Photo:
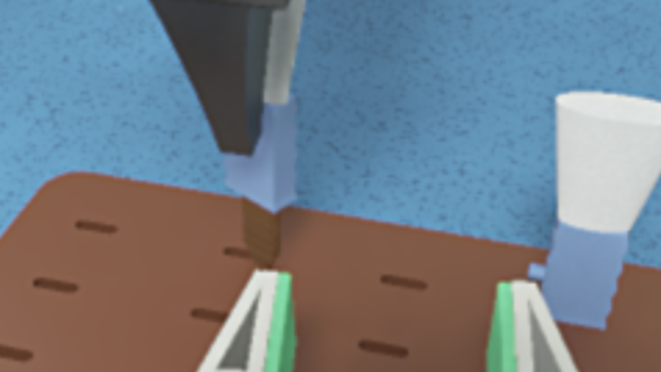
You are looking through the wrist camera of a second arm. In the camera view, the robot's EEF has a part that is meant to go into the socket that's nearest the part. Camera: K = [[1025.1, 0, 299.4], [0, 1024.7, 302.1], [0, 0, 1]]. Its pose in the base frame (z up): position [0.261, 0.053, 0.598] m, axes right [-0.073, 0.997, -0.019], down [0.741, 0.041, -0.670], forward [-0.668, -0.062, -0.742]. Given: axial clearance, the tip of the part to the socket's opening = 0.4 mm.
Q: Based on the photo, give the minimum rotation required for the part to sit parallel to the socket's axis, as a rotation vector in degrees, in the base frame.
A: [0, -1, 0]
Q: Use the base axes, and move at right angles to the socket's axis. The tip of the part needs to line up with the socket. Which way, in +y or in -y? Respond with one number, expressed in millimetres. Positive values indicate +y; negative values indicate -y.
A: -3
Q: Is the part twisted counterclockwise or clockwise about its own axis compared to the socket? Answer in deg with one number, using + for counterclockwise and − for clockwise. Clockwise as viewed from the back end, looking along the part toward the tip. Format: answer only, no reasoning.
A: -27
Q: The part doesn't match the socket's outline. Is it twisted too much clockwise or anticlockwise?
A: clockwise
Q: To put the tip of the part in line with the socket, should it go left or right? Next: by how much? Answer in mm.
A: 3 mm left
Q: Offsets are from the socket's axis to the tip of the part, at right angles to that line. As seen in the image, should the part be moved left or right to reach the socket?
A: Left
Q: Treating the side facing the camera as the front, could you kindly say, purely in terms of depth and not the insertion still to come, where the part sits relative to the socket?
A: In front of it
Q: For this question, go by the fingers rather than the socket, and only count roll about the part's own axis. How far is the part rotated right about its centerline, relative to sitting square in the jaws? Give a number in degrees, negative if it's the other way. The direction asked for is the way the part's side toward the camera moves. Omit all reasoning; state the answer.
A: -31
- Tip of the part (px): (261, 264)
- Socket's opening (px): (245, 253)
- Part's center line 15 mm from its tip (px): (260, 195)
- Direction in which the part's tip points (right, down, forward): [-0.01, 0.75, 0.67]
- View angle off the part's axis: 50°
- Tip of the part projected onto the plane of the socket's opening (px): (261, 265)
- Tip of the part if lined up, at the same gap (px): (245, 252)
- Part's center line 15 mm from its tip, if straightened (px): (260, 194)
